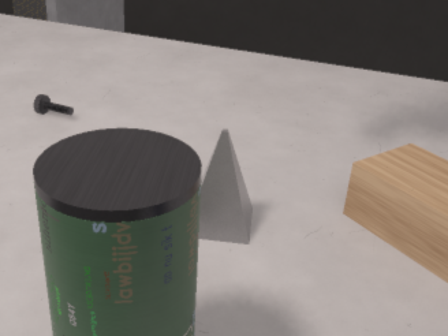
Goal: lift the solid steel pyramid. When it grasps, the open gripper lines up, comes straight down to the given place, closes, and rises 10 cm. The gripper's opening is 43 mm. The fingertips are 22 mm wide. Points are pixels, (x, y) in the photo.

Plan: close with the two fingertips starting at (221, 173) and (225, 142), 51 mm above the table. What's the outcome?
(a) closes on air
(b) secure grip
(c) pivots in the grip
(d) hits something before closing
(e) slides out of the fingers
b
